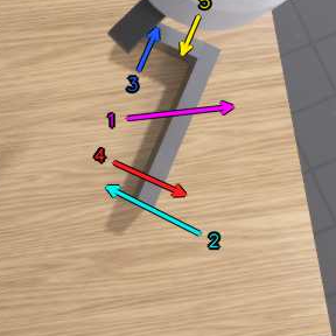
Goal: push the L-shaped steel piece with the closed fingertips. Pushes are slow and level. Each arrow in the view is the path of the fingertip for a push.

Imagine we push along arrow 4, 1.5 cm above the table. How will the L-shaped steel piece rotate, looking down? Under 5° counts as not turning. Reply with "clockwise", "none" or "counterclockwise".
counterclockwise
